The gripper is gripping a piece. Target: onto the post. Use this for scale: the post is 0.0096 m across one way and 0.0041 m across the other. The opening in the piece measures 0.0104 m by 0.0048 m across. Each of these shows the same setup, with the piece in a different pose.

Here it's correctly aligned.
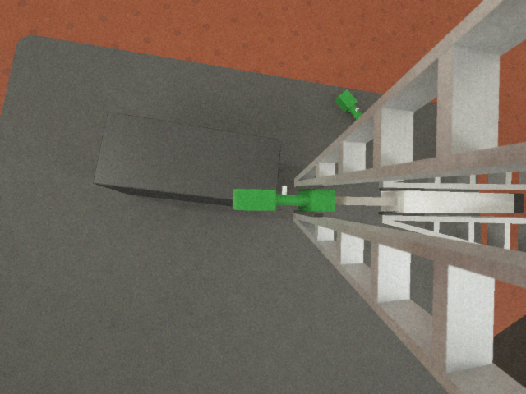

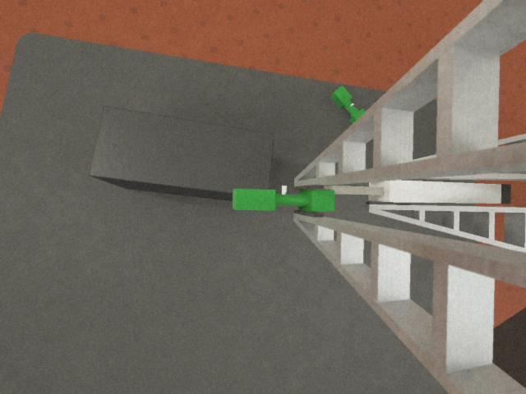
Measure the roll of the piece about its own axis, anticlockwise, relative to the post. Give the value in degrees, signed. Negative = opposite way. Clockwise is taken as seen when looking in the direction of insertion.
0
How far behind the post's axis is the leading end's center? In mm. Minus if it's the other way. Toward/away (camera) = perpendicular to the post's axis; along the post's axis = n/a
-4
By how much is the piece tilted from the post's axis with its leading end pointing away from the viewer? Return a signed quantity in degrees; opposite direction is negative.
0
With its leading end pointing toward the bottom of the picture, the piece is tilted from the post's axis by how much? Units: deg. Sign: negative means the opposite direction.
0
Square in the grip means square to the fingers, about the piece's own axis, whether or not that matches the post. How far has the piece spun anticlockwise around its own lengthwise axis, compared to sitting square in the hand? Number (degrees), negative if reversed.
0
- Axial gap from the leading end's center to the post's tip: 2 mm

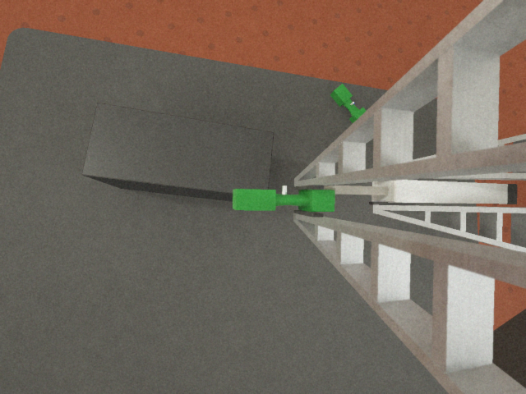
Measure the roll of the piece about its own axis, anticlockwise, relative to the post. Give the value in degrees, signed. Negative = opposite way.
0
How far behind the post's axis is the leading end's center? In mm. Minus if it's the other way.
0
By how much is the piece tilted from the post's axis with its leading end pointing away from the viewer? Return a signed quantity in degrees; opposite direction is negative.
0
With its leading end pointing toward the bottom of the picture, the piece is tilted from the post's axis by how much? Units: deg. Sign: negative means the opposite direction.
0
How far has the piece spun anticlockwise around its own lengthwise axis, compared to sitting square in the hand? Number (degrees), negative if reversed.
0
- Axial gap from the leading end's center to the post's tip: 1 mm

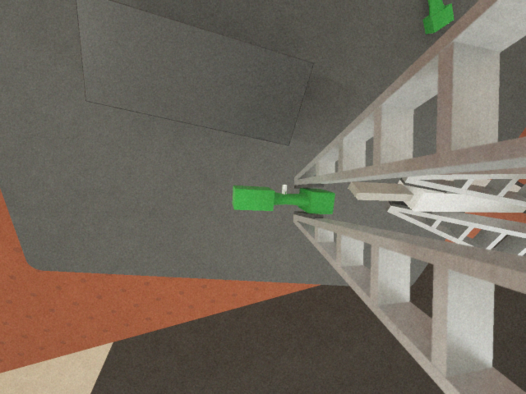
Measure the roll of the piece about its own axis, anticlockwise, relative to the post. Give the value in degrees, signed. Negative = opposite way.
27
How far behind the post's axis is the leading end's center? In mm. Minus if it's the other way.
5
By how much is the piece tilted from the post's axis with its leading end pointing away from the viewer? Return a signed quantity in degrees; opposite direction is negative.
-2
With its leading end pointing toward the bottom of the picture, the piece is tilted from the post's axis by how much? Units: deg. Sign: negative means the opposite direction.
1
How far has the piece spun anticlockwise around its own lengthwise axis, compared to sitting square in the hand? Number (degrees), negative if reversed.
-9
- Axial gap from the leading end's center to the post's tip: 11 mm

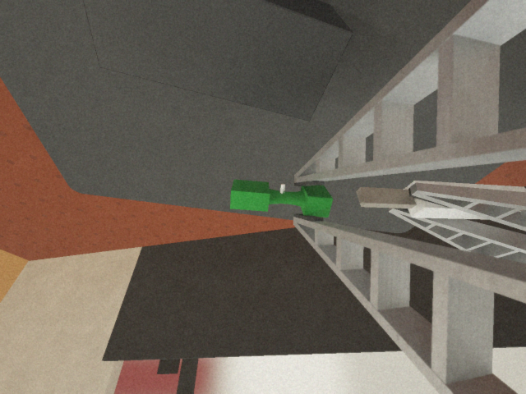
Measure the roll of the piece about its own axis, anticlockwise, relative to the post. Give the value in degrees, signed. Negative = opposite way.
33
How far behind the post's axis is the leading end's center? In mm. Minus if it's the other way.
-4
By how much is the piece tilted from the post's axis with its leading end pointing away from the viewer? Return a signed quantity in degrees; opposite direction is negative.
-7
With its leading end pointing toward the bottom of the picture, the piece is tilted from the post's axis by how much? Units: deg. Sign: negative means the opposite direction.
2
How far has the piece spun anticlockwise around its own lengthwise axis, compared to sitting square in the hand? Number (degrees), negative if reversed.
-25
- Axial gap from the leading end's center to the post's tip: 20 mm

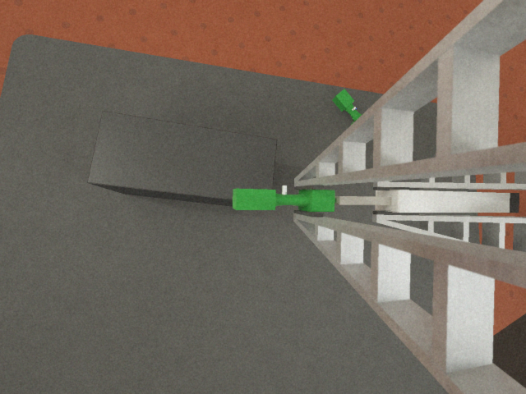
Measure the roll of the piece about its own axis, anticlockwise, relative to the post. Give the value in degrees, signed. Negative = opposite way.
0
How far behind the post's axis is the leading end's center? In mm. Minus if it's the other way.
0
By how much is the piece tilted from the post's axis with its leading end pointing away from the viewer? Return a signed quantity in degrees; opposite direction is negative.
0
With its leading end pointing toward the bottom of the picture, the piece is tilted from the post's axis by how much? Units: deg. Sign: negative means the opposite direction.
0
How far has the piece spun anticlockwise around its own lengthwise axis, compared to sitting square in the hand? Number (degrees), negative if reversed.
0
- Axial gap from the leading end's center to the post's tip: 3 mm

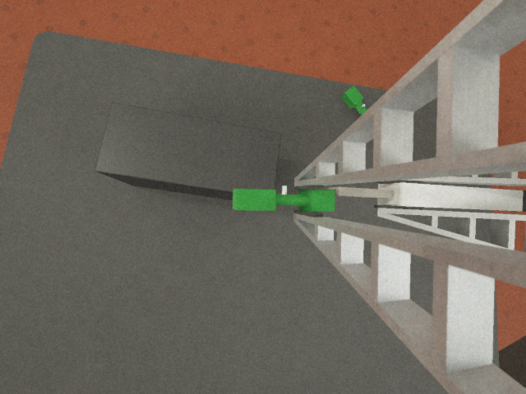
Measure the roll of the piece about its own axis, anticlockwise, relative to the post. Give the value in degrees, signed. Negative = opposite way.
0
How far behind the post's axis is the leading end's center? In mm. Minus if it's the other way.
1
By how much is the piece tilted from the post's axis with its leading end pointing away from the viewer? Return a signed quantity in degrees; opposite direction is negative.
3
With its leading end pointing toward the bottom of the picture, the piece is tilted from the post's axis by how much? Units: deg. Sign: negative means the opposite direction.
-2
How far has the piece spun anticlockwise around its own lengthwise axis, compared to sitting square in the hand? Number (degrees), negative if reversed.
0
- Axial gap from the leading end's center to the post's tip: 2 mm

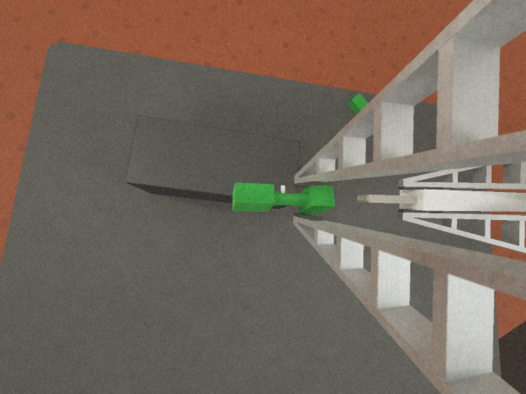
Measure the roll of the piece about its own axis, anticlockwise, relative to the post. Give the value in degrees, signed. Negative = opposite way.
19
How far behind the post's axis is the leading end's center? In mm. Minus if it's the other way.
-5
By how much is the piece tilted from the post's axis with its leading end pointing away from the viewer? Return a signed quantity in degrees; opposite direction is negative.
-1
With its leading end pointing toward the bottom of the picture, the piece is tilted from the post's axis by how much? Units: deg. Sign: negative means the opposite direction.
1
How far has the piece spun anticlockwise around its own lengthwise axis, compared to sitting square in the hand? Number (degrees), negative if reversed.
19
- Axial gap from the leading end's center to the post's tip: 23 mm
